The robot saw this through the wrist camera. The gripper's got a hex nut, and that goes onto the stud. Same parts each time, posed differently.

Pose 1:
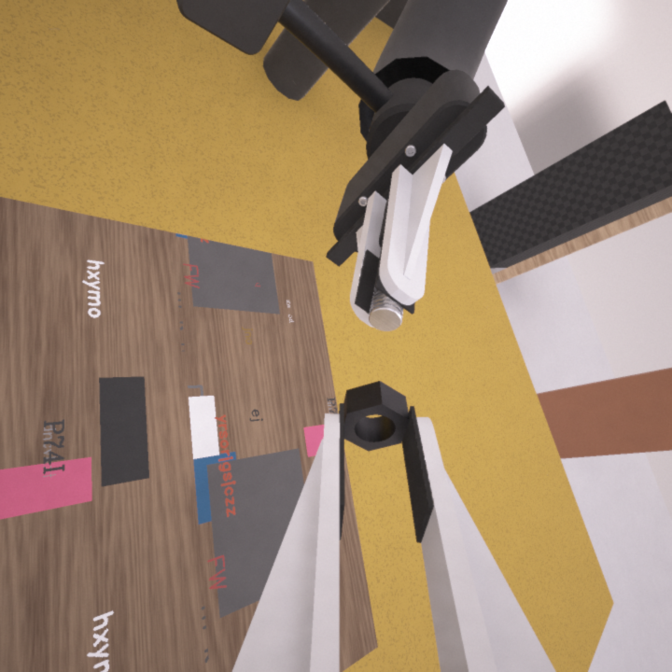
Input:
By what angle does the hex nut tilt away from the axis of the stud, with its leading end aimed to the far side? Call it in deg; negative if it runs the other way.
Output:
11.7
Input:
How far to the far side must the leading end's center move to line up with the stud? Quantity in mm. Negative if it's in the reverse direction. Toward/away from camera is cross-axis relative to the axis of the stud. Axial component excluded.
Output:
-12.6
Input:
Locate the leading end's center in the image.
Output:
[372, 404]
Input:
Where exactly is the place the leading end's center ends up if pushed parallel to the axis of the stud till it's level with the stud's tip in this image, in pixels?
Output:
[382, 344]
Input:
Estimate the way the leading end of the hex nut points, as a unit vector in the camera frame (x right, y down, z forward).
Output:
[0.01, -0.60, 0.80]

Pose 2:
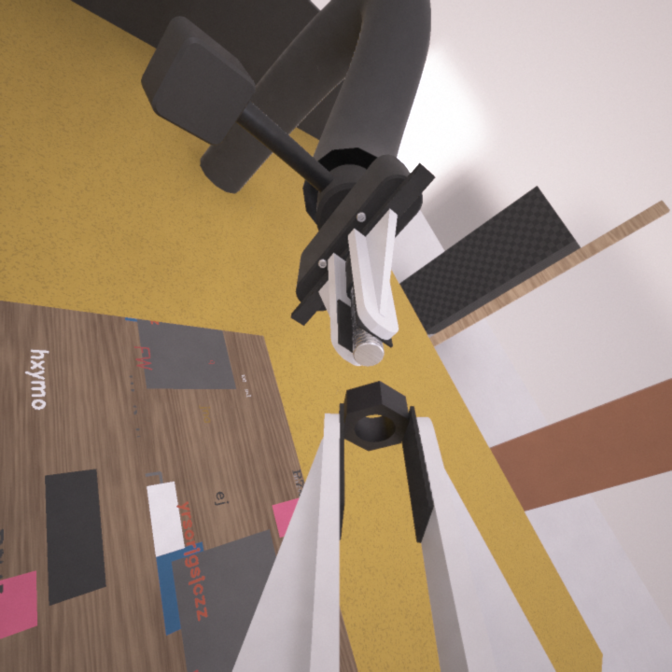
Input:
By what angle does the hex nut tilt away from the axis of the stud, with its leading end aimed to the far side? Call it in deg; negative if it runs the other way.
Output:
0.0
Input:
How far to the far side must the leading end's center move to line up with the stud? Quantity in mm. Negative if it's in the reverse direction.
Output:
0.0
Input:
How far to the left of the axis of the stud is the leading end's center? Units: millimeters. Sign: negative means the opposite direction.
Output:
0.0
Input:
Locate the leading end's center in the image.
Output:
[372, 404]
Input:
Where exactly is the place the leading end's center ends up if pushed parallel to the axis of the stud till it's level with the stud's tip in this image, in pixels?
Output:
[368, 355]
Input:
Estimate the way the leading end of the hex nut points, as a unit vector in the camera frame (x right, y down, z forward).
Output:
[0.01, -0.60, 0.80]

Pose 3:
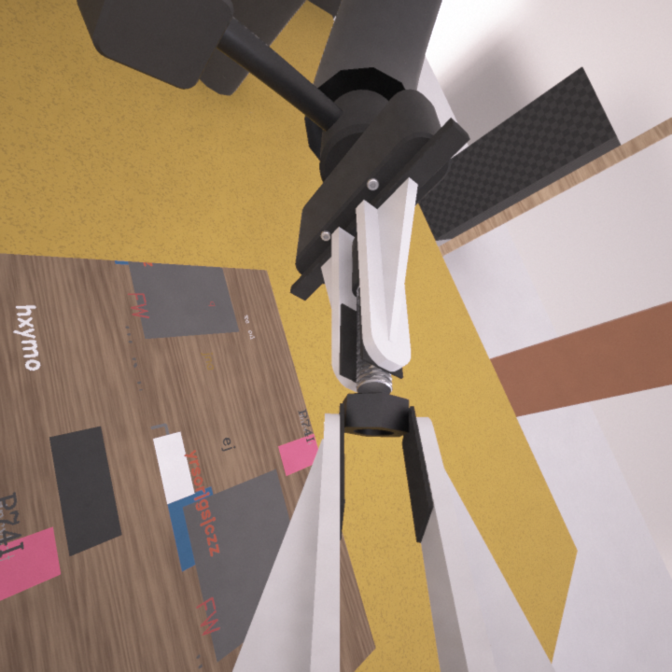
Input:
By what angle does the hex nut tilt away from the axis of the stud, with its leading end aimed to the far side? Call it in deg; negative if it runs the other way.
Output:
-17.2
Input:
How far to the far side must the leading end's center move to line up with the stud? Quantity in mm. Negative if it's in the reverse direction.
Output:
0.1
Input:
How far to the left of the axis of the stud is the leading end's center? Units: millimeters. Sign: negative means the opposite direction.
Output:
-0.1
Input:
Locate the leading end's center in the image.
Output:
[374, 399]
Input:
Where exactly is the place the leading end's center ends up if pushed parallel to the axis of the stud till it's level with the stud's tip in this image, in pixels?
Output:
[374, 390]
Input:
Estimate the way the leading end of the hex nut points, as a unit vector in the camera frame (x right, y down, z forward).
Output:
[0.07, -0.93, 0.37]
